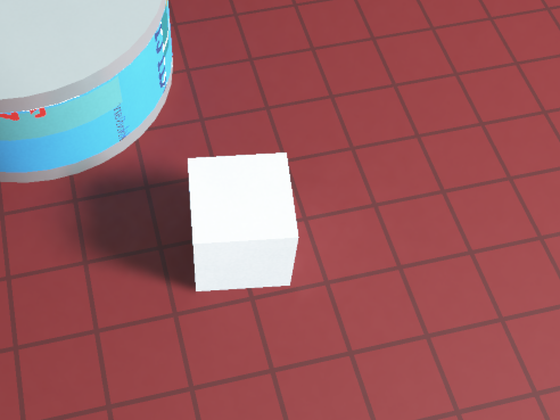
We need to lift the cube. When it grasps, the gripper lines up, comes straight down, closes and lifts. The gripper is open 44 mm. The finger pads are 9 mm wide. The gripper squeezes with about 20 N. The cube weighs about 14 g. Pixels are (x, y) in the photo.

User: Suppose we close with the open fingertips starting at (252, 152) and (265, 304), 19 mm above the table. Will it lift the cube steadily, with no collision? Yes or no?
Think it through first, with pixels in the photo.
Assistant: Way in: clear.
The fingers overlap it by 6 mm from their tips.
Width at the pads: 24 mm
Once gripped, the pads press on it head-on.
Weight: about 14 g
Center of mass: (240, 223), 4 mm horizontally from the middle of where it's gripped
The pads can hold that.
Answer: Yes
